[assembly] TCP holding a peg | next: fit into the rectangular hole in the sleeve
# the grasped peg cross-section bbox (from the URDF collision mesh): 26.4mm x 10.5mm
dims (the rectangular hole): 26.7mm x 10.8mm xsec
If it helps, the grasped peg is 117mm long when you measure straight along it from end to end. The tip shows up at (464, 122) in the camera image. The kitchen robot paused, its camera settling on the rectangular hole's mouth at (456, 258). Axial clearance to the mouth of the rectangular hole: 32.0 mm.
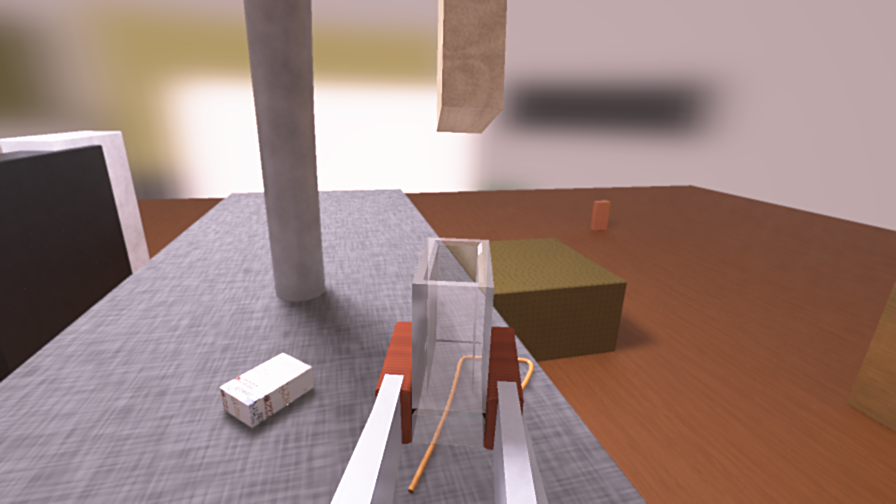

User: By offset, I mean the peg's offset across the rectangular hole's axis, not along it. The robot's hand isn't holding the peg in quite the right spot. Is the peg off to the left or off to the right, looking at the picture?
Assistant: It's off to the right.
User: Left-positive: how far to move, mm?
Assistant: 0.8 mm
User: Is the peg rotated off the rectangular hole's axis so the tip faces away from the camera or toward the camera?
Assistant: toward
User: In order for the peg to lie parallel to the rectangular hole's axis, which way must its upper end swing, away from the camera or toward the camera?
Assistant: toward
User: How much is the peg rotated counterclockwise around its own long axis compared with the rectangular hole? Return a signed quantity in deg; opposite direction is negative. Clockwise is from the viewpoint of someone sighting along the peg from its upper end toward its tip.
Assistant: 7
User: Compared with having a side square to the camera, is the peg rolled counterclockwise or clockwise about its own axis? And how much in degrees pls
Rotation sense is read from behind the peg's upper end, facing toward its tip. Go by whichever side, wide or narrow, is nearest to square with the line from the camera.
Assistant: counterclockwise, 6°
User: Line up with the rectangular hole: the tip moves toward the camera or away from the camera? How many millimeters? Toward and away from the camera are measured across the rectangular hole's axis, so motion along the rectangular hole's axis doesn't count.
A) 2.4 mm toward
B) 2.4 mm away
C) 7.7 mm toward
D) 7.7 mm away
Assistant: D
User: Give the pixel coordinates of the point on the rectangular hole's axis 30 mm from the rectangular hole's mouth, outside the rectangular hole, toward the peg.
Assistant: (460, 130)
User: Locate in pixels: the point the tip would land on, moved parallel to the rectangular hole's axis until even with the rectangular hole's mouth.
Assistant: (459, 270)
